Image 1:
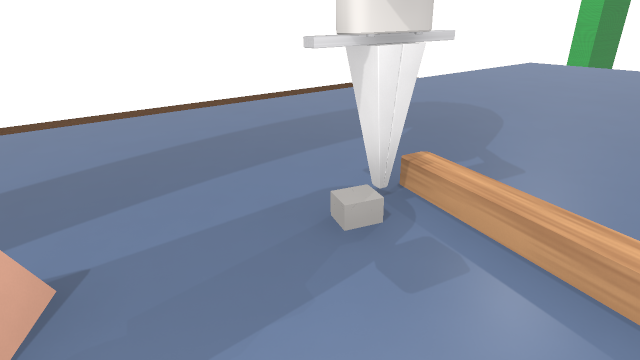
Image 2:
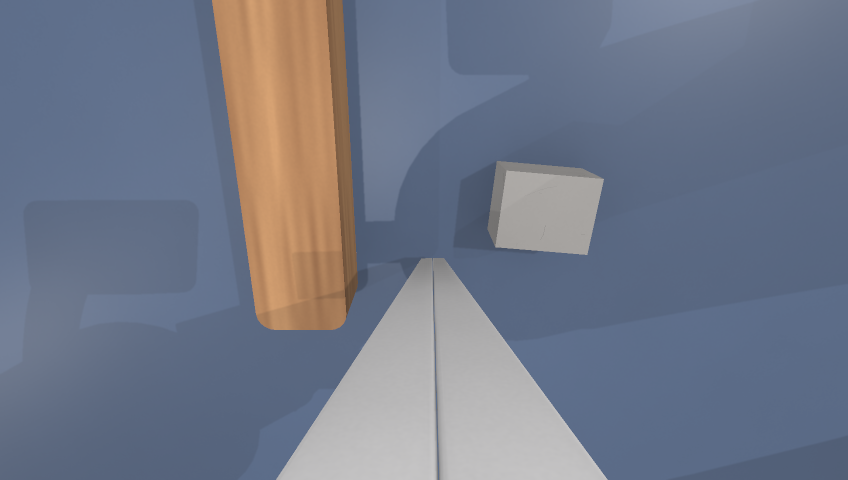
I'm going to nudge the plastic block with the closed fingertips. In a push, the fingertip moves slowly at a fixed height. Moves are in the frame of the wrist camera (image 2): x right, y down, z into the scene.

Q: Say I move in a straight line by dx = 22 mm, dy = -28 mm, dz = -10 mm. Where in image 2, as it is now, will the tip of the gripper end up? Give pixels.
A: (512, 171)

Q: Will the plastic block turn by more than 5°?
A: Yes

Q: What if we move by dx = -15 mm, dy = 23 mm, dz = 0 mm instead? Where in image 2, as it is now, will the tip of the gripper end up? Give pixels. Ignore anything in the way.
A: (382, 346)

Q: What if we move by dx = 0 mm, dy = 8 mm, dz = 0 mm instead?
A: (431, 295)
